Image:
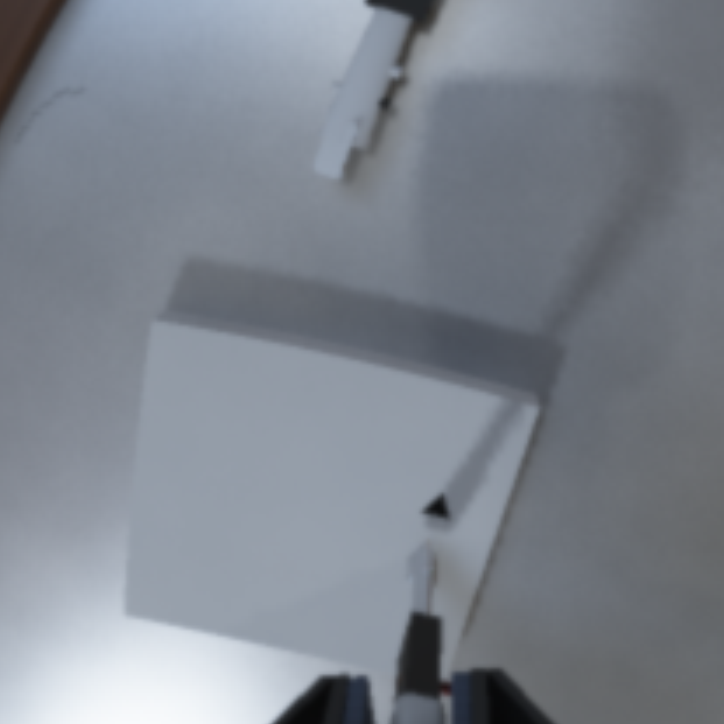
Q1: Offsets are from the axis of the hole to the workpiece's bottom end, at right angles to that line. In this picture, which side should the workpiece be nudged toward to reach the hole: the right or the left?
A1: It should be nudged toward the right.
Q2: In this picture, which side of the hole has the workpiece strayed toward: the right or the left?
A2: It has strayed toward the left.
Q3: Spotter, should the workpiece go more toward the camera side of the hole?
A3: Yes
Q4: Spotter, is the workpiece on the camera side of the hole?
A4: No
